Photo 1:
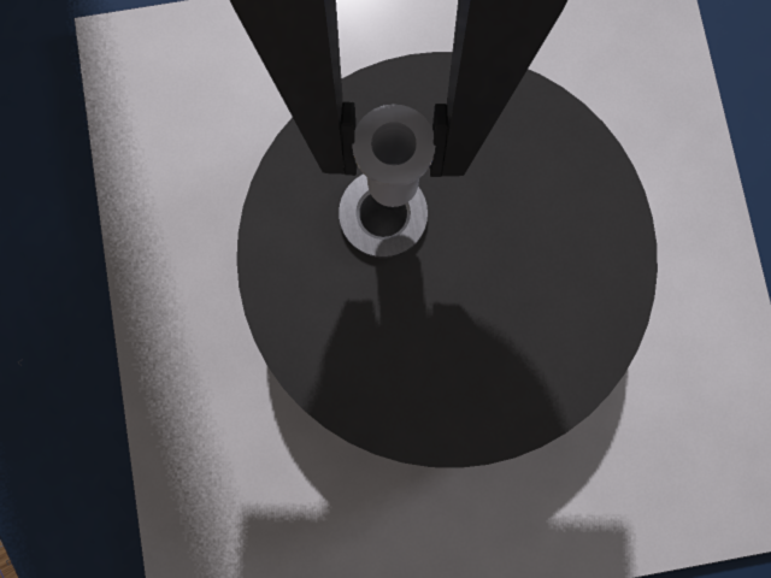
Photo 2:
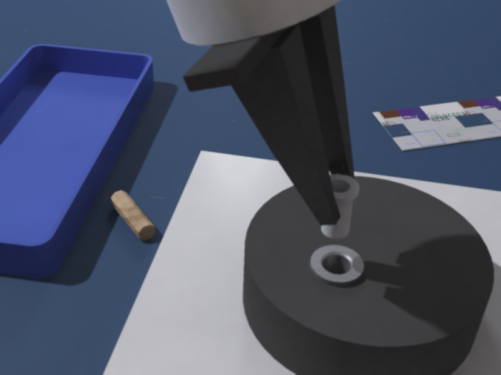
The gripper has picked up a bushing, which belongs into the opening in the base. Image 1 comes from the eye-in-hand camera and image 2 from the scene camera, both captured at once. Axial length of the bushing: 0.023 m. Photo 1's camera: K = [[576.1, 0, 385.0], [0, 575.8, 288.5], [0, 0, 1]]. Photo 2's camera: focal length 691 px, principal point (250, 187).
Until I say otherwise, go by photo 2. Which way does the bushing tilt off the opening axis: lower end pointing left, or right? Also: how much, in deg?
right, 2°
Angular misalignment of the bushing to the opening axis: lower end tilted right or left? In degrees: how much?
right, 2°
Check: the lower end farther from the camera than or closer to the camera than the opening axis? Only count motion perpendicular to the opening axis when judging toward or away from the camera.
farther
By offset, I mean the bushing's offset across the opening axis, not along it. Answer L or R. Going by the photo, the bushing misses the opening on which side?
L
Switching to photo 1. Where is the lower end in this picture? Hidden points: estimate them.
(393, 182)
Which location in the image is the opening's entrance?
(383, 212)
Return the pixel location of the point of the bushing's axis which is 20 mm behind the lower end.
(393, 150)
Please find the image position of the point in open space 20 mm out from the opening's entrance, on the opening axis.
(383, 192)
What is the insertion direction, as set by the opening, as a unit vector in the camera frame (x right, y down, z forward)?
[-0.01, 0.10, 0.99]
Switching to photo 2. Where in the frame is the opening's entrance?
(337, 263)
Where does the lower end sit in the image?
(335, 229)
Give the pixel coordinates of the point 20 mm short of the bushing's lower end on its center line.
(338, 192)
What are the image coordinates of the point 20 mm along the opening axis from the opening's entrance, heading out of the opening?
(342, 228)
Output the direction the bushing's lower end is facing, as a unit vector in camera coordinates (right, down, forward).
[0.00, 0.79, 0.61]
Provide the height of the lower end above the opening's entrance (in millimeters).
16.7 mm
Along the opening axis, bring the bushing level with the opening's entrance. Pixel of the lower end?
(331, 257)
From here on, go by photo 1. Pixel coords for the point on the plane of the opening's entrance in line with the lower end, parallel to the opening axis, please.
(391, 200)
